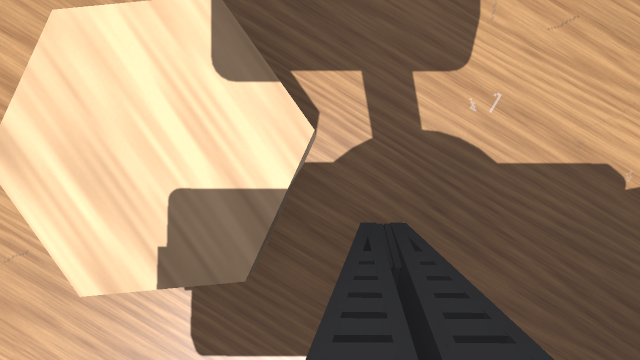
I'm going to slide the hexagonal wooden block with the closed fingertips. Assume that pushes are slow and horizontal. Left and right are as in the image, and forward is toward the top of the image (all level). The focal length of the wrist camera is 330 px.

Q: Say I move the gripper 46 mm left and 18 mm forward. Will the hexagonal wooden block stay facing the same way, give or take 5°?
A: Yes

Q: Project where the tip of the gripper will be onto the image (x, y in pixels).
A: (224, 176)

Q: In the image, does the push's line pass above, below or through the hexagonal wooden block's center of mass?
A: Through it
